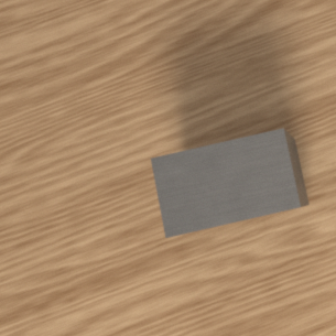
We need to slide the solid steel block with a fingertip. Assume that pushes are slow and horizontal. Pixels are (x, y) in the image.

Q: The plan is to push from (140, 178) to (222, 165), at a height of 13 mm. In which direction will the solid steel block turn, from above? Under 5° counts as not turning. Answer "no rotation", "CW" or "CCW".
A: CW
